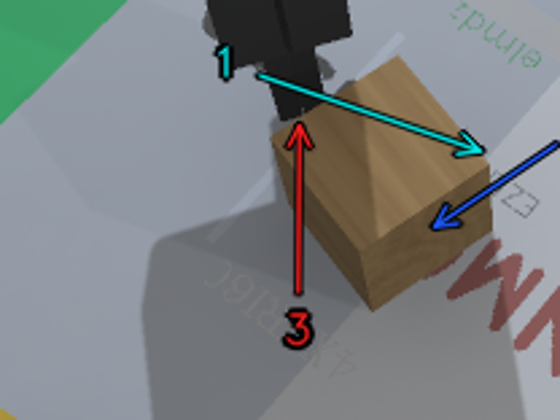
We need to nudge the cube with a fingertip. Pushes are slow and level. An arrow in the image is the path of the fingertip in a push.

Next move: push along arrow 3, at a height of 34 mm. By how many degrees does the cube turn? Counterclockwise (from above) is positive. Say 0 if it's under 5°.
-27
